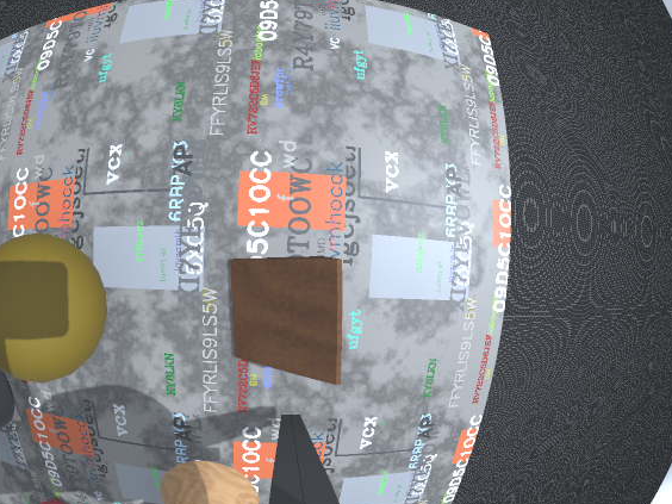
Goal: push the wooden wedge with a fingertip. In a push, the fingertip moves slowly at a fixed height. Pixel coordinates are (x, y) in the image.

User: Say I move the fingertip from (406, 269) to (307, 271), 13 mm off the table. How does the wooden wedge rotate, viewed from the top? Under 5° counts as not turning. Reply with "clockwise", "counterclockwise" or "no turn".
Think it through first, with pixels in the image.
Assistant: In the image, it goes mostly left.
The center of mass is at (293, 312).
The push's line passes above the center of mass.
Pushing left, above the center of mass, turns it counterclockwise.
Answer: counterclockwise
